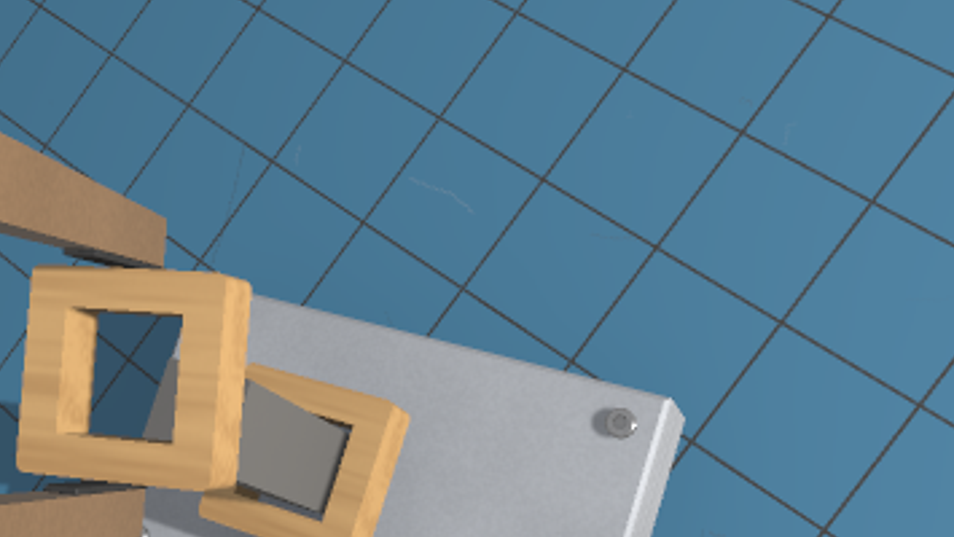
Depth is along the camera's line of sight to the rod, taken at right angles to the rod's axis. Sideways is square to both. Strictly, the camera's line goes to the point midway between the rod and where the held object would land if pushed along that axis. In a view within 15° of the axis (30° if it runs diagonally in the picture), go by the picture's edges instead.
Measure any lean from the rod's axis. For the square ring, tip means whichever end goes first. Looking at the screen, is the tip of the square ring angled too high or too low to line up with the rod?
Too high
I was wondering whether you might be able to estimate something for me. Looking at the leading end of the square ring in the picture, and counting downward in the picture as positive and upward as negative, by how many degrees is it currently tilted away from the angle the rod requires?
-8°
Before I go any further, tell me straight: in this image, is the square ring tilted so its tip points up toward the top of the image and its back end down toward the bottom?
Yes
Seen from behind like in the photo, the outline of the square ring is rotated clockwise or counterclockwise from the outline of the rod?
counterclockwise
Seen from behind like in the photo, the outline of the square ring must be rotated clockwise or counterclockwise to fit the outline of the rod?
clockwise
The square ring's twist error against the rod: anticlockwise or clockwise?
The twist error is anticlockwise.
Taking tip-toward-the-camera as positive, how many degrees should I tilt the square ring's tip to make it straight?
9 degrees
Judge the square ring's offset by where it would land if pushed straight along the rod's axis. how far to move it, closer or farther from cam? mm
closer, 2.0 mm
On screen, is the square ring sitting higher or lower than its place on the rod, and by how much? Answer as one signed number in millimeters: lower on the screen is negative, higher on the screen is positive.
+1.8 mm
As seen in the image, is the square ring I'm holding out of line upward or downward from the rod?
upward
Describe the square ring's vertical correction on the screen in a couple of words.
Move it down
